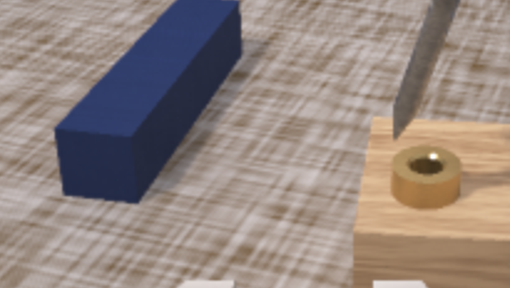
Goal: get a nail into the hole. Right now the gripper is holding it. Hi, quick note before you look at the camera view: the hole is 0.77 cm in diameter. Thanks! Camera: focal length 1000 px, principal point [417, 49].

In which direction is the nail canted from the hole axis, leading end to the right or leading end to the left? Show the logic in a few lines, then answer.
Leading end at [394, 139]
30 mm back along its center line: [435, 27]
If it were straight, that would be at [397, 13]
The difference has a component of 38.3 px to the right
At about 4.89 px/mm, that's 38.3 / 4.89 = 7.8 mm
Its upper end leans asin(7.8 / 30) = 15° that way, so its leading end points to the left
Answer: Left
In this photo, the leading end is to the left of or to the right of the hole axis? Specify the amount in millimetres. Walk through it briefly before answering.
Leading end at [394, 139], hole at [426, 163]
Gap along the axis ≈ 10.7 mm
Pushed straight in, it lands at [393, 180]
Its miss has a component of 32.8 px to the left
Scale that way ≈ 4.41 px/mm
Offset = 32.8 / 4.41 = 7.4 mm
Answer: Left, 7.4 mm
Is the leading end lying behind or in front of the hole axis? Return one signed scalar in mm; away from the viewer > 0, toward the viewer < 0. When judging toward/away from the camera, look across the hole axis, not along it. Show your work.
Leading end at [394, 139], hole at [426, 163]
Gap along the axis ≈ 10.7 mm
Pushed straight in, it lands at [393, 180]
Its miss has a component of 17.7 px toward the viewer
Scale that way ≈ 2.4 px/mm
Offset = 17.7 / 2.4 = 7.4 mm
Answer: -7.4
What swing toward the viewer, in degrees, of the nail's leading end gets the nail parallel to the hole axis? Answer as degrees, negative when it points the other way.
6
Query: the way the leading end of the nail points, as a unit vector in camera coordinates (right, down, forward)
[-0.29, 0.81, 0.51]
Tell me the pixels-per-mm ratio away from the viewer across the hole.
2.3
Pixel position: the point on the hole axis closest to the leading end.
[428, 123]
